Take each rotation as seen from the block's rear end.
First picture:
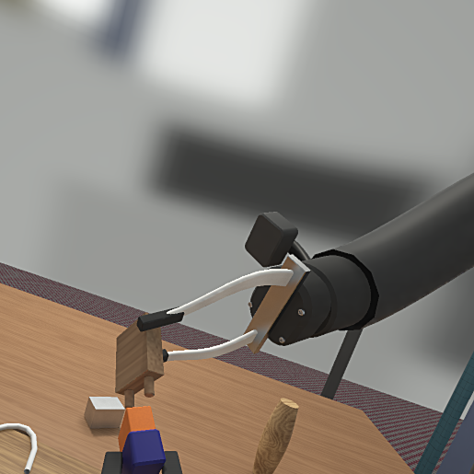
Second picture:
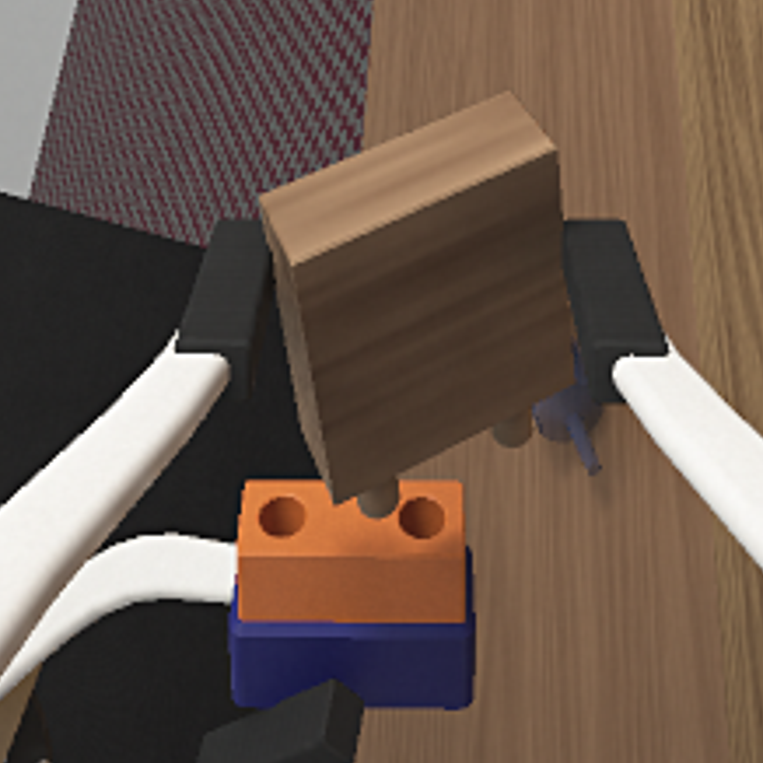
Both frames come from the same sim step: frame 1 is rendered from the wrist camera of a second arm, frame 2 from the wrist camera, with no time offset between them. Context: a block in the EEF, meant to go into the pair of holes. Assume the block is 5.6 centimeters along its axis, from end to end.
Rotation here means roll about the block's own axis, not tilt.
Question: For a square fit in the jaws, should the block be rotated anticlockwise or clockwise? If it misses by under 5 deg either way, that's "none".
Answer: clockwise
